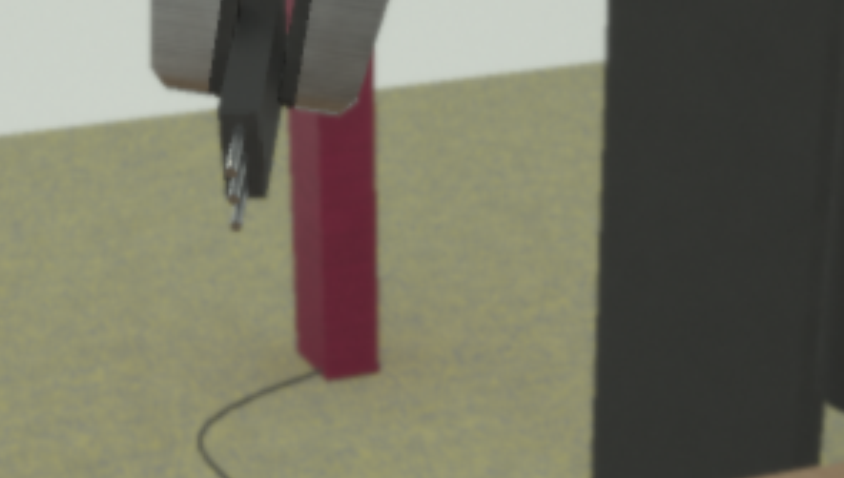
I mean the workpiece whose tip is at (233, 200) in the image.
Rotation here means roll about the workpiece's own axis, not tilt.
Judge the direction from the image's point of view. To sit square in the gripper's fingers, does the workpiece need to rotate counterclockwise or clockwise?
clockwise
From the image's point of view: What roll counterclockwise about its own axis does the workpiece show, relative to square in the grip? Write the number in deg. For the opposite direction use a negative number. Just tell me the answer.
11
